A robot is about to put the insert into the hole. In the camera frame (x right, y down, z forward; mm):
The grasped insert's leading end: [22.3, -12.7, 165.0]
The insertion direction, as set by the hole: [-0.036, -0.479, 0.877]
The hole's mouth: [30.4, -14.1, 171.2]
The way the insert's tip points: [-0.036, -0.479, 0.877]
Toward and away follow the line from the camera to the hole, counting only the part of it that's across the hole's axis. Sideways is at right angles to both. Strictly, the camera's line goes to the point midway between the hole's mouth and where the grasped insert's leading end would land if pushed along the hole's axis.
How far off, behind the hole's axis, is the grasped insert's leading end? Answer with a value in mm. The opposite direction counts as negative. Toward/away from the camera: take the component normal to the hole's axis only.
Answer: -5.0
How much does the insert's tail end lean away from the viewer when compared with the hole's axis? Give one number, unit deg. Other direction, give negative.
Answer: 0
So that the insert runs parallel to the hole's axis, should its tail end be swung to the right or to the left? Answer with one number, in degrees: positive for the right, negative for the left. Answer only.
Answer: 0
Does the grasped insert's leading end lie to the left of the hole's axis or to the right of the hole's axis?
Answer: left
